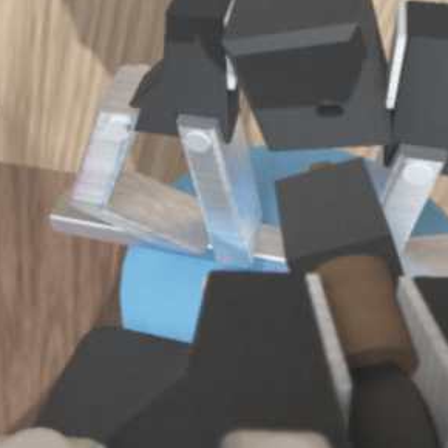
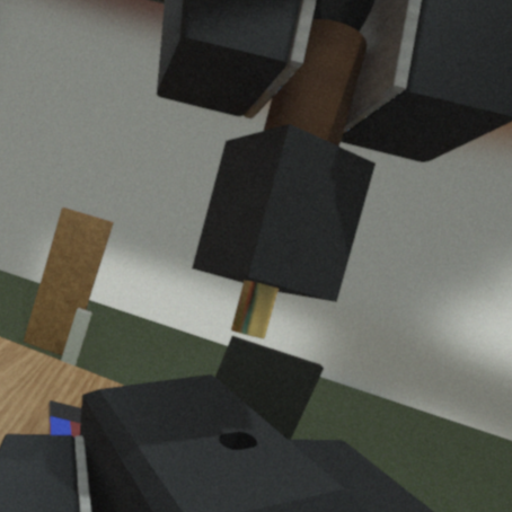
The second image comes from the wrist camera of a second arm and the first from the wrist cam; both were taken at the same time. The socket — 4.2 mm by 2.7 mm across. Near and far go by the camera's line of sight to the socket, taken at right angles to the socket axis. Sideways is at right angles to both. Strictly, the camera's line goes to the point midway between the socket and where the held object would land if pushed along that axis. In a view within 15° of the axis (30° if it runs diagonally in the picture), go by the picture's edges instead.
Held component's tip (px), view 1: (319, 168)
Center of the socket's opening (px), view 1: (329, 111)
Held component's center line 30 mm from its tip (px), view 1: (372, 371)
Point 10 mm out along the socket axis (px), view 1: (324, 164)
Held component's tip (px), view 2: (247, 334)
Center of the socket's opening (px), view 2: (237, 440)
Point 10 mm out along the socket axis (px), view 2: (254, 357)
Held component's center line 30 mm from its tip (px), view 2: (328, 38)
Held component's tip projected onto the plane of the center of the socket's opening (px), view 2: (228, 432)
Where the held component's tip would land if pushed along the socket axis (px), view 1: (326, 104)

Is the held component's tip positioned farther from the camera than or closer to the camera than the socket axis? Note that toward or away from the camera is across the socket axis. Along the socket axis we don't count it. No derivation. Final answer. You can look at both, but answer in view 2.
Farther

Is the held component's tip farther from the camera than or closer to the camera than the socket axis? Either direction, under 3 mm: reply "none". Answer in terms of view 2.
none

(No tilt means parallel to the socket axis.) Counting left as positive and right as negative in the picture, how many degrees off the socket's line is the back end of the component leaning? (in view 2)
-4°

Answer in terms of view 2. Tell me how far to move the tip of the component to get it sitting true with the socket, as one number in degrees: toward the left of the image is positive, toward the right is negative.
-4°

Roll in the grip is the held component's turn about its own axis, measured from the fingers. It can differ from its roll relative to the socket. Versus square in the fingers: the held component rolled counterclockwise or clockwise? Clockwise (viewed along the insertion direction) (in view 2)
Counterclockwise

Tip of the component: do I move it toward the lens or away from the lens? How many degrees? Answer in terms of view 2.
Away from the lens, 21°

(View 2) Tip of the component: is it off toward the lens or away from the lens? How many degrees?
Toward the lens, 21°

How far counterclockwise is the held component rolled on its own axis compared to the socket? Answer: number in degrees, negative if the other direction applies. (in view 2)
2
